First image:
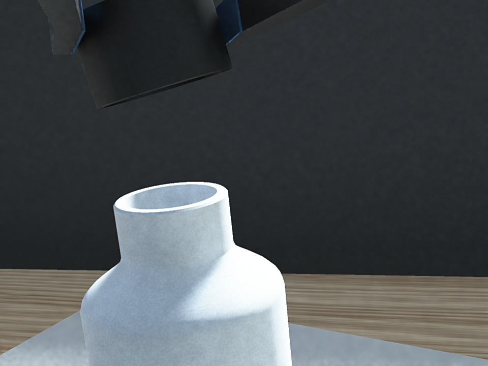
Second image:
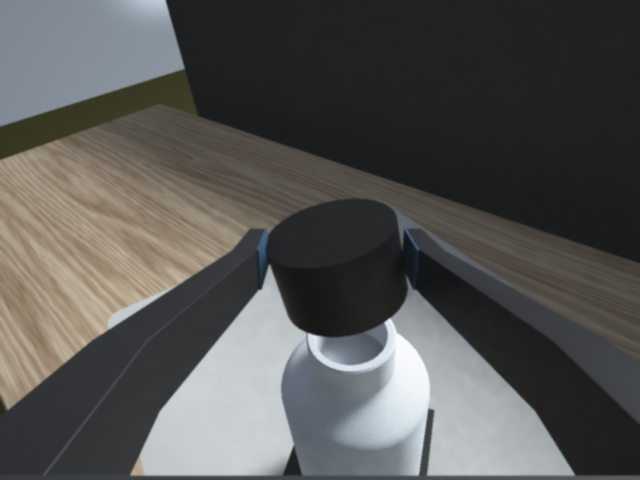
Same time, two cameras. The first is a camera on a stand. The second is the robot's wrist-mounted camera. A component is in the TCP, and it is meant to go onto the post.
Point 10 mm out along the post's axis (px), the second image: (349, 318)
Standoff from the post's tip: 36.8 mm
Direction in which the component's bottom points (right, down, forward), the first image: [0.29, 0.94, 0.16]
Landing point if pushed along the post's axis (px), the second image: (350, 357)
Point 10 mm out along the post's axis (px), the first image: (166, 167)
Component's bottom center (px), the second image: (345, 293)
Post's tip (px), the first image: (170, 195)
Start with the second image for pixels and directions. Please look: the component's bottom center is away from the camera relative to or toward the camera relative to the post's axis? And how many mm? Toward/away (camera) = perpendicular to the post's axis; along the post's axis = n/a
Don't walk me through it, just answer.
Toward, 12.0 mm
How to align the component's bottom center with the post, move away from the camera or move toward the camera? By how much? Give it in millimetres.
Away, 12.0 mm
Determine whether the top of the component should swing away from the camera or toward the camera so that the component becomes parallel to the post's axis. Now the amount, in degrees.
Toward, 8.4°
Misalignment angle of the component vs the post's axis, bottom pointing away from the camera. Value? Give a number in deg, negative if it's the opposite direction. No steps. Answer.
-8.4
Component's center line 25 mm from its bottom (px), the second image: (330, 233)
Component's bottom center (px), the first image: (165, 88)
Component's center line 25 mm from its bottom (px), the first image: (140, 8)
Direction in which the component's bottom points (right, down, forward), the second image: [0.23, 0.85, 0.48]
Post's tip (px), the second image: (350, 333)
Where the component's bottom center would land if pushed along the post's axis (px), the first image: (180, 203)
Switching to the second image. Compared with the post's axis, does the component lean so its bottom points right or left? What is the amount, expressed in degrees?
Right, 8.2°
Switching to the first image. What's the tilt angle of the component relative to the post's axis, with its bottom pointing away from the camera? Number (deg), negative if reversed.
-5.5
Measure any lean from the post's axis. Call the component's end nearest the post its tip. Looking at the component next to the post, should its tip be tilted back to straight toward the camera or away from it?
Its tip should be tilted back away from the camera.
